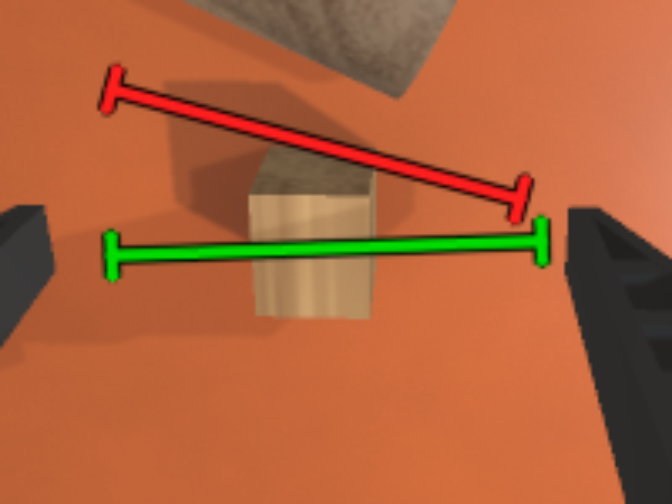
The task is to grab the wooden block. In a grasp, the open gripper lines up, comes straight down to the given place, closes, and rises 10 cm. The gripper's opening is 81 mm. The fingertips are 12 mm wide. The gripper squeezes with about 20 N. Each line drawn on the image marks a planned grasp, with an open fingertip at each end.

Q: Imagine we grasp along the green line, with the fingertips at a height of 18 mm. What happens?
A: It's held firmly, and lifts cleanly.
